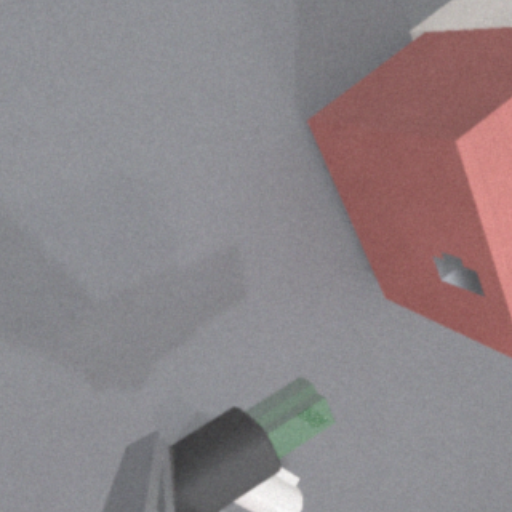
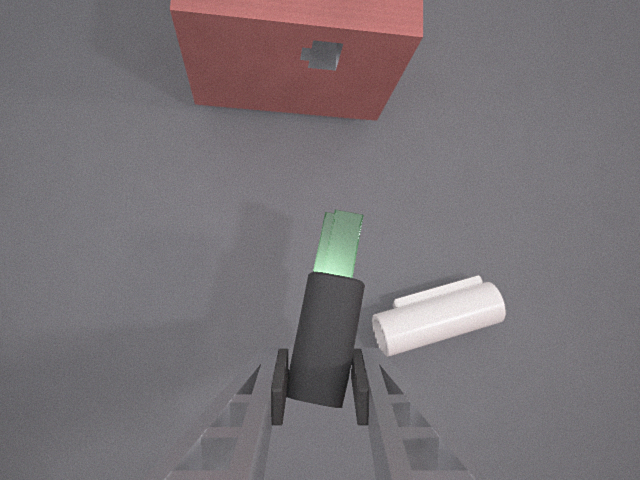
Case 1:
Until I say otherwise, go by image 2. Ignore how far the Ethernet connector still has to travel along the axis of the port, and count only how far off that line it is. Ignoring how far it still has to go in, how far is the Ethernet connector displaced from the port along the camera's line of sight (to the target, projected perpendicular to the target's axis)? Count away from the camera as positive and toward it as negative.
+7.0 mm
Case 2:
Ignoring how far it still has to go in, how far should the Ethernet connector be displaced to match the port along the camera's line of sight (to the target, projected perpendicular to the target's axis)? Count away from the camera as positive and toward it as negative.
-7.0 mm
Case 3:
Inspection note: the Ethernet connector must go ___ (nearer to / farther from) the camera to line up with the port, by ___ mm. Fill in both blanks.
Nearer to, 7.0 mm
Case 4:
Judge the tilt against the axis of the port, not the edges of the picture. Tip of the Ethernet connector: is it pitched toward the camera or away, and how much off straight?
Away, 2°
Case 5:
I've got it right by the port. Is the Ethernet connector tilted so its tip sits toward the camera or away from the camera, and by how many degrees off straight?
Tip away from the camera, 2°
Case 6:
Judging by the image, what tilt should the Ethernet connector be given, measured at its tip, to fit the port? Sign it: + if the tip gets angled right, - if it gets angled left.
-9°
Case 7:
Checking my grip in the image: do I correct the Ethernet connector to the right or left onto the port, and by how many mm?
Left, 6.8 mm
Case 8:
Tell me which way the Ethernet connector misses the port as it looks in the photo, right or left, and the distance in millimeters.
Right, 6.8 millimeters
